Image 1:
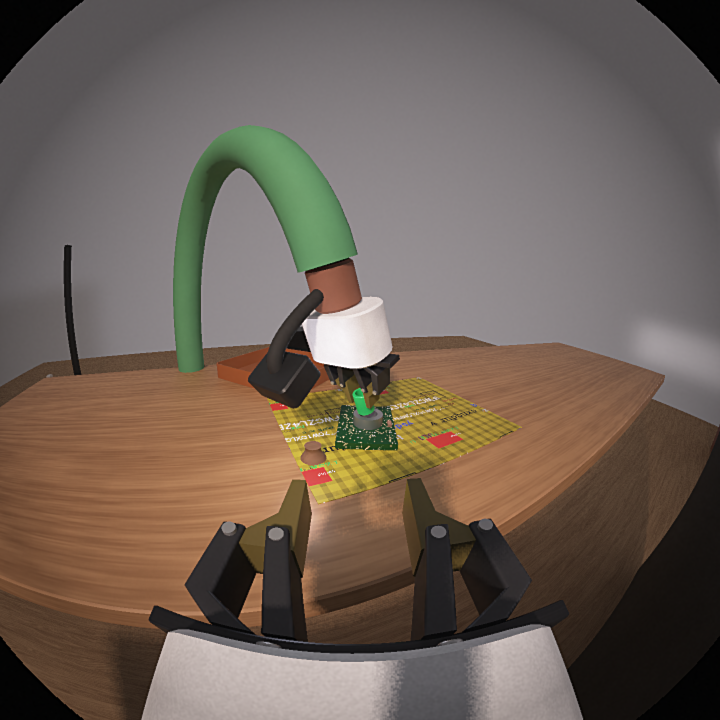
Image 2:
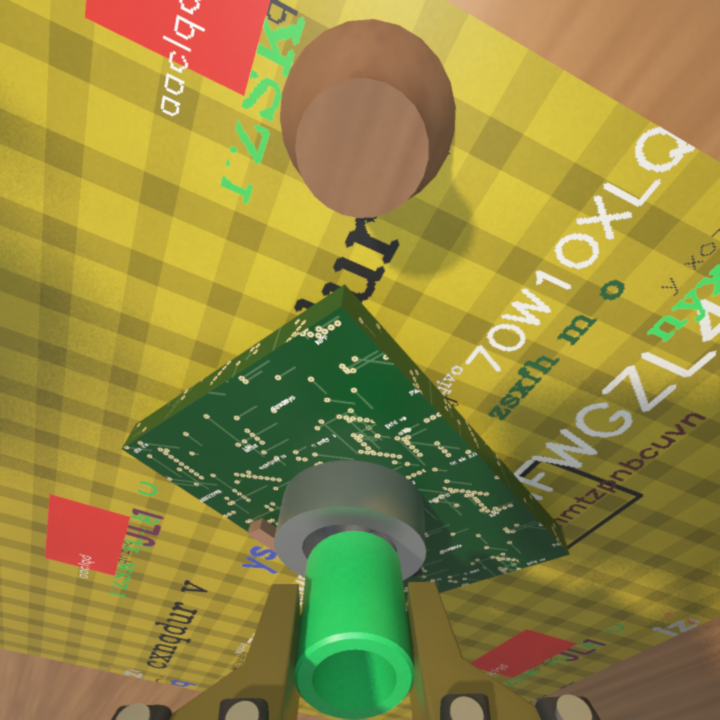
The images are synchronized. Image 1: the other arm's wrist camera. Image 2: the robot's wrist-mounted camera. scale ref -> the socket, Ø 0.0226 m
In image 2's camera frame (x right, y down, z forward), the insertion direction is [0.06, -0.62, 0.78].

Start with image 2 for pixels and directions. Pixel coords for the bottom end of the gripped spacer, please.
(353, 569)

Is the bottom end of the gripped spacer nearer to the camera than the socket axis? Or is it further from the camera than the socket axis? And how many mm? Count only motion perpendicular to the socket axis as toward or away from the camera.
2.9 mm nearer

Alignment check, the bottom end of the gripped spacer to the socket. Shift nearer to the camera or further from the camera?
further

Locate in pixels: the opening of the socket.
(349, 551)

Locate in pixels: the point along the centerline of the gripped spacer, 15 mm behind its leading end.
(354, 627)

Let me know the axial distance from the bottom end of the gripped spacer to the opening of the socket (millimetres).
5.9

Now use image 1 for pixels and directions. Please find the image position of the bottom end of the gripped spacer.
(366, 409)

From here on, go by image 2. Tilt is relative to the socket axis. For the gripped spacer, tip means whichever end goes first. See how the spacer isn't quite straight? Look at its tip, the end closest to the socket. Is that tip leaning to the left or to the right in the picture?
Left

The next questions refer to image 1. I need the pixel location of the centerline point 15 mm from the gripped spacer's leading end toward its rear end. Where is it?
(363, 399)

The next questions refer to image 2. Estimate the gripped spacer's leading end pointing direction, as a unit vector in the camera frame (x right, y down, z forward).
[-0.02, -0.35, 0.94]

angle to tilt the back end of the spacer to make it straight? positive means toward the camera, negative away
-18.6°

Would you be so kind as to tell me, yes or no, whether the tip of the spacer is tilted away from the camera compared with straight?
Yes

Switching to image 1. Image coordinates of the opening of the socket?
(368, 413)

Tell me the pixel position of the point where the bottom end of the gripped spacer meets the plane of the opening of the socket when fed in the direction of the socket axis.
(365, 414)

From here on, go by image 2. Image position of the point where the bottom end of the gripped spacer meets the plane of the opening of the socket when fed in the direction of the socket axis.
(355, 545)

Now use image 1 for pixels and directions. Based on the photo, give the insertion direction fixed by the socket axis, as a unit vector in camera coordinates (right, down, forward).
[-0.04, 0.96, 0.26]

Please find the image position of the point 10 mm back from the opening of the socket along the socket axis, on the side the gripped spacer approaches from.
(368, 406)

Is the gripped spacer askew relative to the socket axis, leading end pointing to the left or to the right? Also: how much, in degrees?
14.2° right

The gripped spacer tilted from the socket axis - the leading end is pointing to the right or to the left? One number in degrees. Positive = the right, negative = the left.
+14.2
